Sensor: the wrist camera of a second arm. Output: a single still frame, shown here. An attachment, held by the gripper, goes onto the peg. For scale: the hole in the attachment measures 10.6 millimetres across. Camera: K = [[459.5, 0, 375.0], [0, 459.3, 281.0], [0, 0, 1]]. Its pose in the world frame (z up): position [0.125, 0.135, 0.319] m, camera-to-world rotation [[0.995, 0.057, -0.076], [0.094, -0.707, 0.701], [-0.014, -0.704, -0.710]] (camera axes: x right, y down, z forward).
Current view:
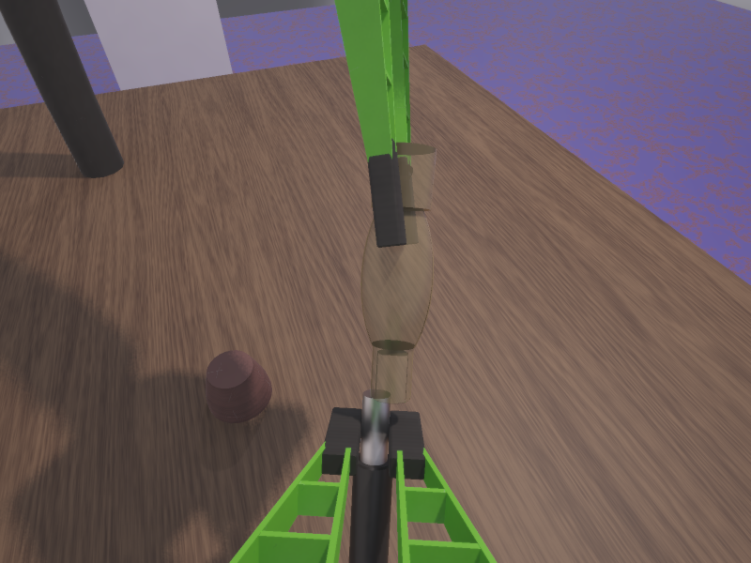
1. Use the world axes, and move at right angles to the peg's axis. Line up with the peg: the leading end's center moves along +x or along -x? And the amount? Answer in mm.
-x, 4.9 mm
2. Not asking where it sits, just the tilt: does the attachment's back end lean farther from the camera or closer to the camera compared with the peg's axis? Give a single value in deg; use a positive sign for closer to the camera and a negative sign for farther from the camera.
-0.5
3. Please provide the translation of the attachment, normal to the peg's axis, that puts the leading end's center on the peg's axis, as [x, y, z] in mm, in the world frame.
[-4.9, 1.9, -1.6]
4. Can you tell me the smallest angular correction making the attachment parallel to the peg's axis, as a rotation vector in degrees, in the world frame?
[0, 0, 0]
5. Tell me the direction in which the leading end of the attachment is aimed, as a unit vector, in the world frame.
[0.00, -0.64, -0.77]
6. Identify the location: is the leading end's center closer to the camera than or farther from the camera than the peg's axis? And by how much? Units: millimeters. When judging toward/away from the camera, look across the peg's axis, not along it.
closer, 2.7 mm
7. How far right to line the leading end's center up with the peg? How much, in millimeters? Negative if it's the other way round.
-4.7
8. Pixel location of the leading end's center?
(390, 396)
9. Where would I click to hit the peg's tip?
(376, 393)
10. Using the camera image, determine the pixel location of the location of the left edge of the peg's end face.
(362, 393)
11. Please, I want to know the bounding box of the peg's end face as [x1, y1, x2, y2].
[362, 389, 390, 399]
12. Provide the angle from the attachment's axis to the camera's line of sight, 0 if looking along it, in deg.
70.6°
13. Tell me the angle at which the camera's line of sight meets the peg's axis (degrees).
70.3°
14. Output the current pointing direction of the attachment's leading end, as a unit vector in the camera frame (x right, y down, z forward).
[-0.05, 0.99, 0.10]
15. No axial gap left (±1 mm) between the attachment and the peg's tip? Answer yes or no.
yes
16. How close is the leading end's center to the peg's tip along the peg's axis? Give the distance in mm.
0.2 mm
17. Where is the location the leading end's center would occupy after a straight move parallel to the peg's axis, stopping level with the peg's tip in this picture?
(390, 397)
